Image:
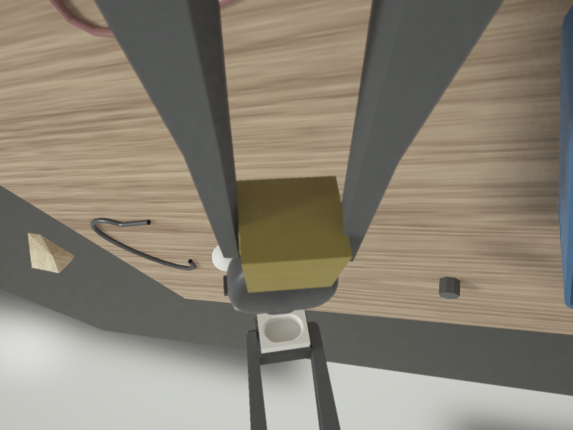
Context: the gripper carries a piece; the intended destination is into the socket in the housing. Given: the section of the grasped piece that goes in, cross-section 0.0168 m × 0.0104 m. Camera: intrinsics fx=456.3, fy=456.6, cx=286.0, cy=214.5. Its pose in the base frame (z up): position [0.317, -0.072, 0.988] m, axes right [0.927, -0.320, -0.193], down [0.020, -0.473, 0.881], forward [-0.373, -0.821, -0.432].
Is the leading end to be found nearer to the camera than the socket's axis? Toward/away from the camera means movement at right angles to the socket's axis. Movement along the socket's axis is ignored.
No

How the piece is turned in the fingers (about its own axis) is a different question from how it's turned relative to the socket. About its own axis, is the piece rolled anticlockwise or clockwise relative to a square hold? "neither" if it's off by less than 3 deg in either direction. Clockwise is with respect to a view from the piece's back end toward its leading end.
Anticlockwise

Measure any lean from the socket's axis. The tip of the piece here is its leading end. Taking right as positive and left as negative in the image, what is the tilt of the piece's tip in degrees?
-3°

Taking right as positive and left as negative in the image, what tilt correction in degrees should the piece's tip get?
3°

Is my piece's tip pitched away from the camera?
Yes.

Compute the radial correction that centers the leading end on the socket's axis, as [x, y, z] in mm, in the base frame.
[2.5, -0.8, 0.7]

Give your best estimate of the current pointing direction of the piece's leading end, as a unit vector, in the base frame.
[-0.37, -0.92, 0.11]

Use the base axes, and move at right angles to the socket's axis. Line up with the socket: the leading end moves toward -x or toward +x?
+x
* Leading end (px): (278, 305)
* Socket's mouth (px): (283, 328)
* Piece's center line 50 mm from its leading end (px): (285, 255)
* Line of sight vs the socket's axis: 20 deg
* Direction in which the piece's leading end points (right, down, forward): [-0.07, 0.52, 0.85]
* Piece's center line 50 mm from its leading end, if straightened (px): (278, 251)
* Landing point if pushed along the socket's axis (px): (278, 325)
